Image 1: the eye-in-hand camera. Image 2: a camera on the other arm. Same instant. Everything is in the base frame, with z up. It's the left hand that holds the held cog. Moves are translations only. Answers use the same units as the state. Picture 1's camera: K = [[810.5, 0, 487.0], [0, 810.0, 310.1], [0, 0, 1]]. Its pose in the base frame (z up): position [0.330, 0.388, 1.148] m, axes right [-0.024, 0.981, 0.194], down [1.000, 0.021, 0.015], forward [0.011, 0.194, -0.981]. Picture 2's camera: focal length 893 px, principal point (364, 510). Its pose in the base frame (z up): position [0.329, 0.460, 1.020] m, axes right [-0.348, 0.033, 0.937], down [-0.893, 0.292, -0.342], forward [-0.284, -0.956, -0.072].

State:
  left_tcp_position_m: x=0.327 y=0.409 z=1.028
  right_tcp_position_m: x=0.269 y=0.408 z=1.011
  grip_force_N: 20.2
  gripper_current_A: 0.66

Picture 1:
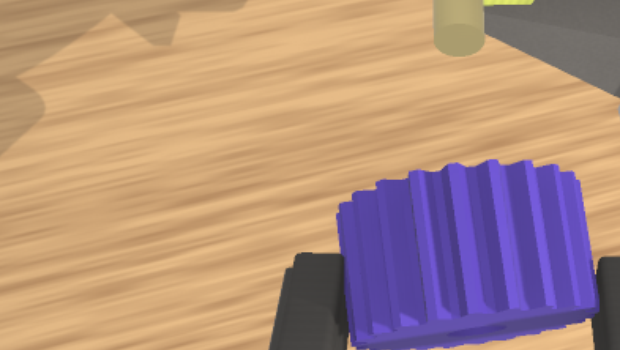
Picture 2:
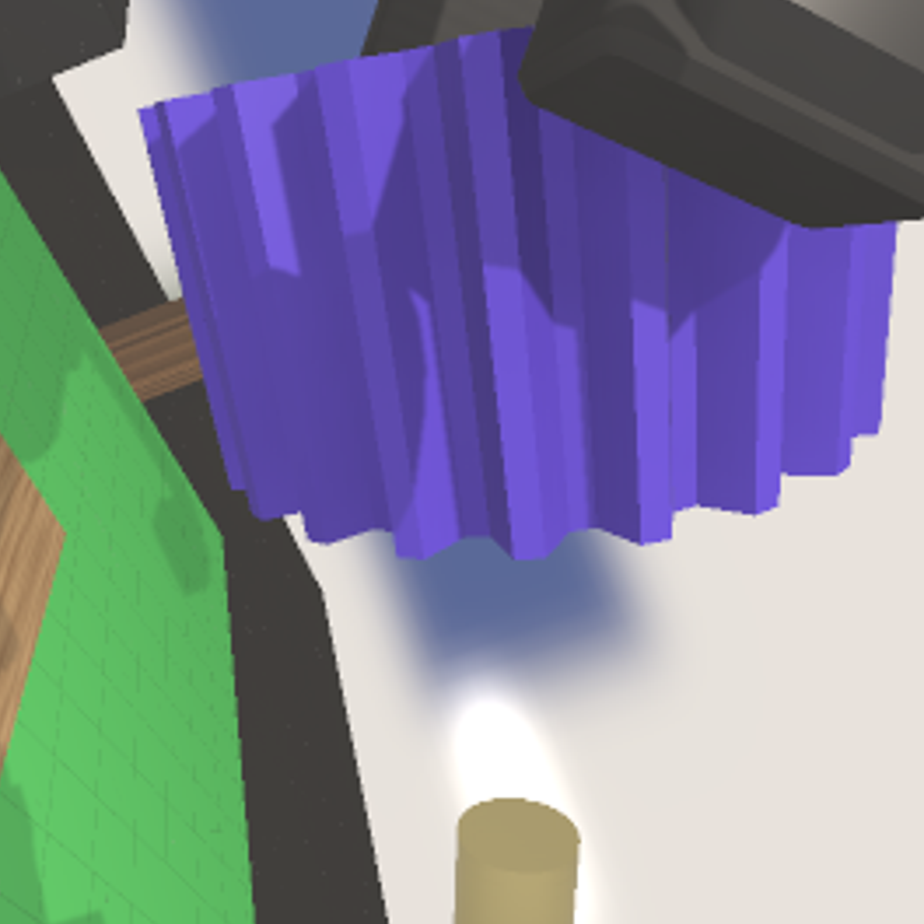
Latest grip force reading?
20.2 N

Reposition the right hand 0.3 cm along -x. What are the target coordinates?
x=0.266 y=0.408 z=1.011

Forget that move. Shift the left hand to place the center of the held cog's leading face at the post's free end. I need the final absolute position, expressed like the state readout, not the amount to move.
x=0.299 y=0.410 z=1.018
